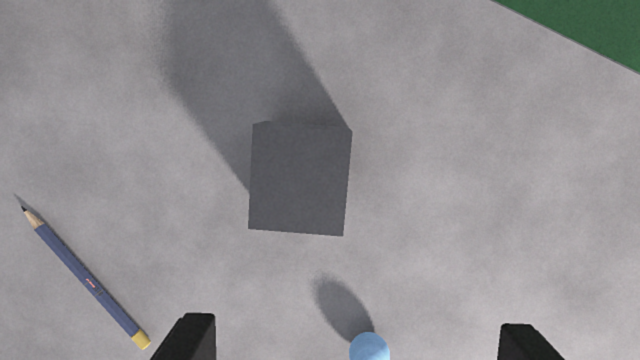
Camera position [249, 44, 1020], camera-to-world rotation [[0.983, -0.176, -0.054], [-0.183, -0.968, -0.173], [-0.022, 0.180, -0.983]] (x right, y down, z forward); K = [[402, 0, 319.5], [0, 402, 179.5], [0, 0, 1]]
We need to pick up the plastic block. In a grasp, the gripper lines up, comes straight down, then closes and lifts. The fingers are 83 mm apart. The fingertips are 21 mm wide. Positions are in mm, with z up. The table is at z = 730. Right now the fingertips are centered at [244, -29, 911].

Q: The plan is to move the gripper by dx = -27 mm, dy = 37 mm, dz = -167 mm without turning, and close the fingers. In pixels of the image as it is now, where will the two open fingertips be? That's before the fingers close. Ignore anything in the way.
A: [232, 165] and [351, 168]

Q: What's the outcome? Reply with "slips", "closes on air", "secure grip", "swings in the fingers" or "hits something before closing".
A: secure grip
